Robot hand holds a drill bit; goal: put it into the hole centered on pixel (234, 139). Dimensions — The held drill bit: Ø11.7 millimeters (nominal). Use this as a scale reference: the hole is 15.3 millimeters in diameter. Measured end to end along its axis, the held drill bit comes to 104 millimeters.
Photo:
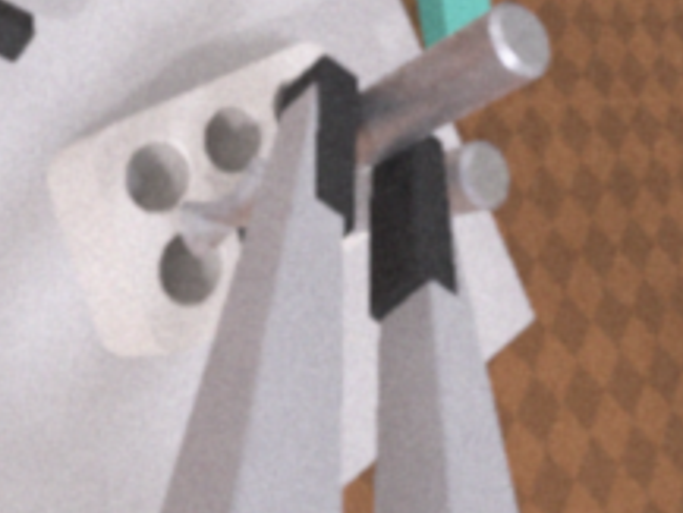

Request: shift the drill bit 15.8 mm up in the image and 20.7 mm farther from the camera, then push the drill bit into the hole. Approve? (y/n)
No. Swing the drill bit's rear end 8° down in the image and 3° closer to the camera, pivoting on its leading end. Then make that move, and slide it straight in.
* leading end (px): (192, 229)
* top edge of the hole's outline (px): (227, 107)
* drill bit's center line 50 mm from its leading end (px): (322, 153)
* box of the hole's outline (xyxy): [205, 106, 262, 173]
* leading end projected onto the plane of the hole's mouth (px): (169, 234)
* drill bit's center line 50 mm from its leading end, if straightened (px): (322, 198)
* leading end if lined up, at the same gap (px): (257, 131)
